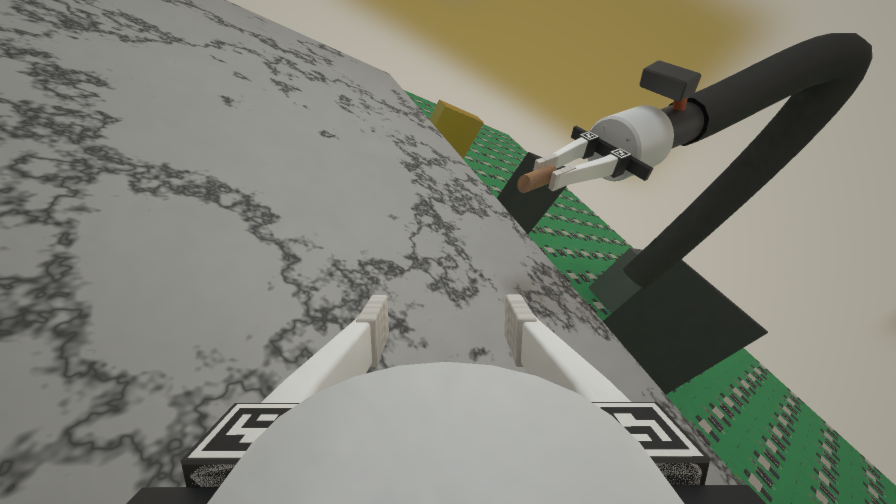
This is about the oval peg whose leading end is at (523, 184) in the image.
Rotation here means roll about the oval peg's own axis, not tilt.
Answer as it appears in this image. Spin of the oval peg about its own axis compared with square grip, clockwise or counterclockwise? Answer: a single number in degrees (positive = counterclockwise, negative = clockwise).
-28
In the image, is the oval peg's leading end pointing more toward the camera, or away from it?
toward
